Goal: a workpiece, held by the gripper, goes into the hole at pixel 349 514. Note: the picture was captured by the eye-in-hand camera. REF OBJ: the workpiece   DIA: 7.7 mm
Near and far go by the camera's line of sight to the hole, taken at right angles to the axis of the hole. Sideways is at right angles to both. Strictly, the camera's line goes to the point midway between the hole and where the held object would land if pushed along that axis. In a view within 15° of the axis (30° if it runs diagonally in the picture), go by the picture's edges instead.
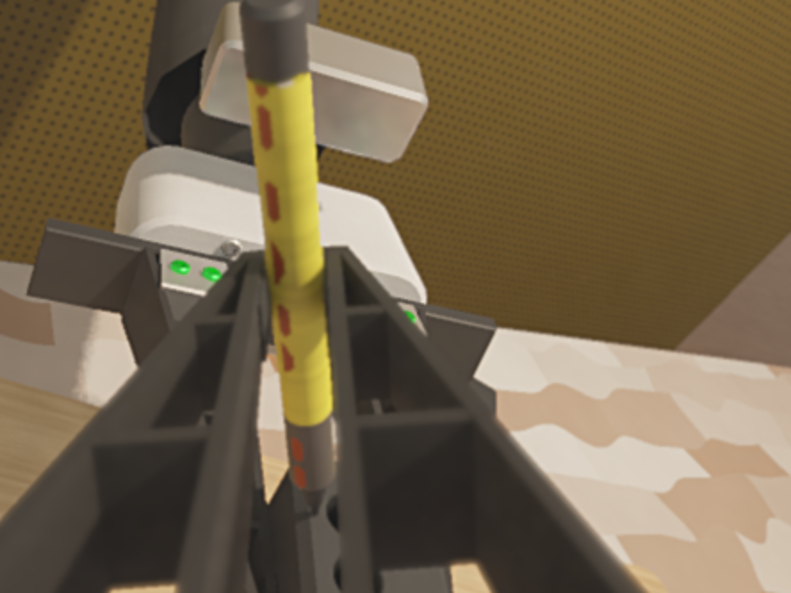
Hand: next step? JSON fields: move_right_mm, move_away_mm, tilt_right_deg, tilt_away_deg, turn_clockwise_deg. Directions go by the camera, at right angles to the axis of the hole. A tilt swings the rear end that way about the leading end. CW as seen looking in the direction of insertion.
{"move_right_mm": 4.9, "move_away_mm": 4.5, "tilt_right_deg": 21, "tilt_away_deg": 13, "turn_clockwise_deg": 0}
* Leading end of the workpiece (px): [316, 514]
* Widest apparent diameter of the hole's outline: 52 px
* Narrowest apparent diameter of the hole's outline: 39 px
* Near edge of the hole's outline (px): [339, 531]
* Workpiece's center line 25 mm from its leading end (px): [307, 415]
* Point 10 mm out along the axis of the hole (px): [372, 479]
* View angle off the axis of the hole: 42°
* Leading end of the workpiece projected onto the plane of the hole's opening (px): [315, 515]
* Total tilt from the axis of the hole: 25°
